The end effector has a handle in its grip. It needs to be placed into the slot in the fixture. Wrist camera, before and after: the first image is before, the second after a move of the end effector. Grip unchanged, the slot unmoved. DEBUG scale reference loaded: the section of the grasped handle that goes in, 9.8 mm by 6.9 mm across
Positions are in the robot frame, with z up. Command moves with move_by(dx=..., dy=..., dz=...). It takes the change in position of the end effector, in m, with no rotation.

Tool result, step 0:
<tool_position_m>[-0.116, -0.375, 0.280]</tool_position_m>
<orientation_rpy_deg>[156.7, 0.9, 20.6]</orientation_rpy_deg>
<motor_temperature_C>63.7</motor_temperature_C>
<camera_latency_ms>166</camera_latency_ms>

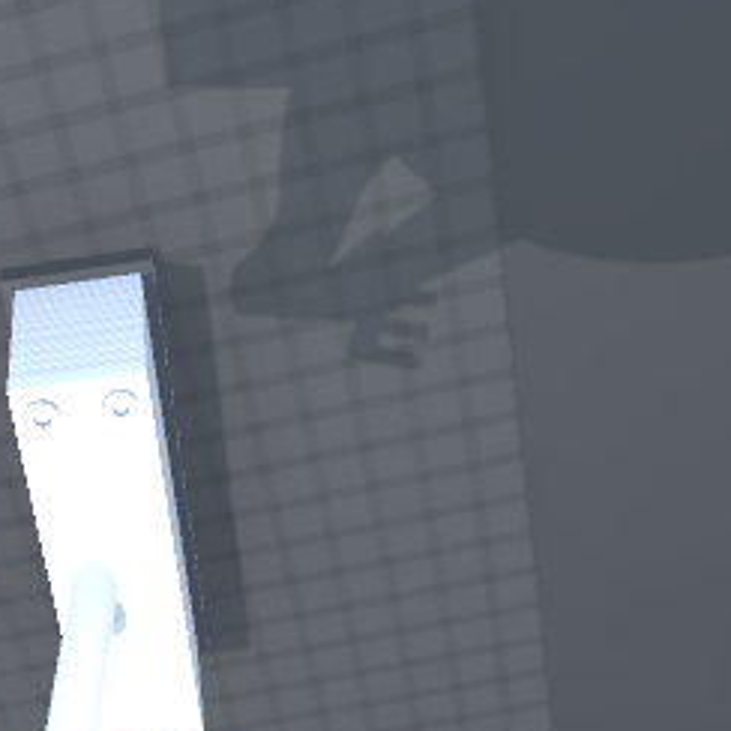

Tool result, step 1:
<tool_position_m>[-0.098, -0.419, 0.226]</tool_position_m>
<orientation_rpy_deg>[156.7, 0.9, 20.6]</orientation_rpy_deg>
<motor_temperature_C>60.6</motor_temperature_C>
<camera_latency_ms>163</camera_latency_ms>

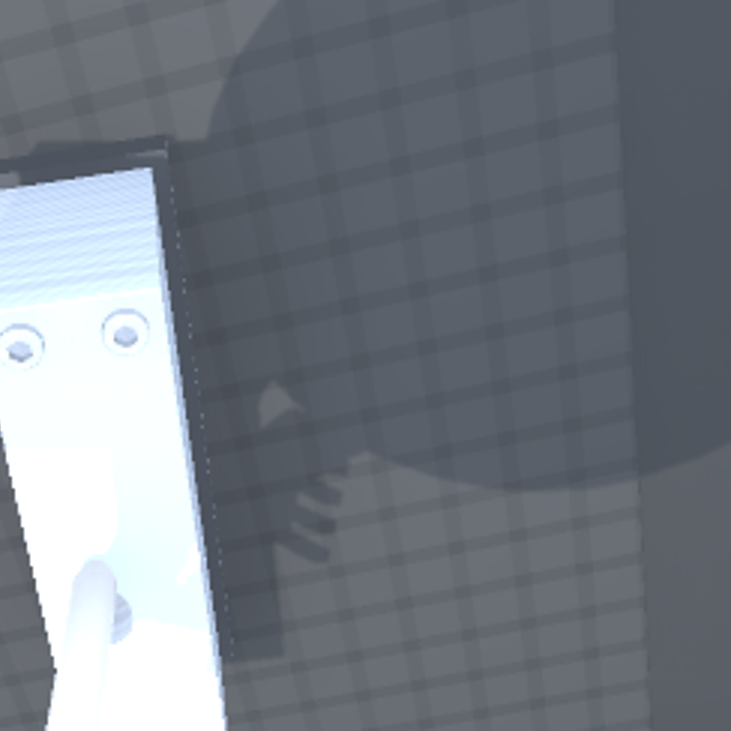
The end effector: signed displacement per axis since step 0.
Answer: [0.018, -0.044, -0.054]
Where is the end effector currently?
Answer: [-0.098, -0.419, 0.226]
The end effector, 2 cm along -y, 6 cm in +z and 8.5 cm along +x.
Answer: move_by(dx=0.085, dy=-0.020, dz=0.060)
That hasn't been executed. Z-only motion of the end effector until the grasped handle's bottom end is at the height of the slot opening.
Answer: move_by(dx=0.000, dy=0.000, dz=0.000)
